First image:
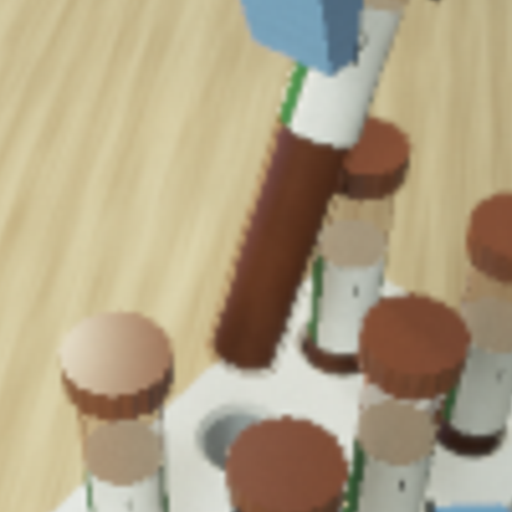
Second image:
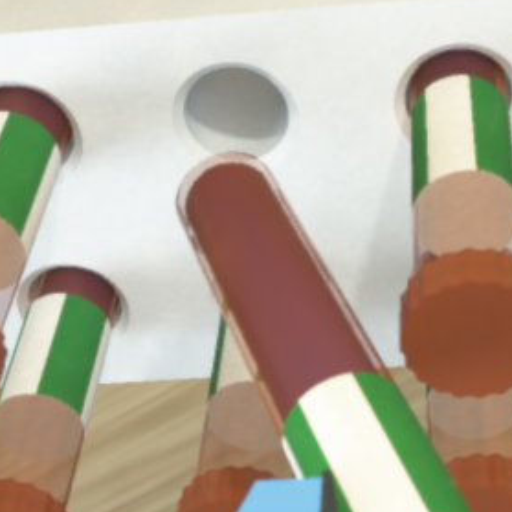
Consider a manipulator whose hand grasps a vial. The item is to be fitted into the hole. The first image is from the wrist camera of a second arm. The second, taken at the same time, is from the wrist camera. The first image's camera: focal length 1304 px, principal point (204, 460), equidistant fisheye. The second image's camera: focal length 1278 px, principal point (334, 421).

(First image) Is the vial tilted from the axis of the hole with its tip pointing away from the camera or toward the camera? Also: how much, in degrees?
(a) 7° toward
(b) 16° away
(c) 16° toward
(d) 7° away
c

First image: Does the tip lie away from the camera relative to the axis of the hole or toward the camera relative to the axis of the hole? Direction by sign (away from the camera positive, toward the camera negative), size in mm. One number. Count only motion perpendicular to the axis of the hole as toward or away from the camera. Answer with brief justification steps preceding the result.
The first image: tip at (241, 358), hole at (242, 438)
The second image: tip at (224, 194), hole at (235, 120)
Let g be the gap along the axis, d the offset away from the first image's camera, and s the offset to the right in the first image
s ≈ -0.8 mm
In the first image it looks 13.6 mm out along the axis: 0.61 g + 0.79 d = 13.6
In the second image it looks 8.9 mm out along the axis: 0.51 g - 0.7 d + 0.49 s = 8.9
Solving: g = 20.3 mm, d = 1.5 mm
Final answer: 1.5

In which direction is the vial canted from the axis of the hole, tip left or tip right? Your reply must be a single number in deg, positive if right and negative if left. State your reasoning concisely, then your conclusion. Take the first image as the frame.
Tip at (241, 358)
50 mm back along its center line: (330, 91)
If it were straight, that would be at (249, 125)
The difference has a component of 82.7 px right
At about 6.85 px/mm, that's 82.7 / 6.85 = 12.1 mm
Its rear end leans asin(12.1 / 50) = 14° that way, so its tip points left
Final answer: -14
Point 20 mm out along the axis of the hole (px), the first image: (245, 365)
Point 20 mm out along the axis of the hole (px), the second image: (220, 203)
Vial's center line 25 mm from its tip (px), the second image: (286, 312)
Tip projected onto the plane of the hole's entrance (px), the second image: (239, 110)
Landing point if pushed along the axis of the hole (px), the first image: (238, 432)
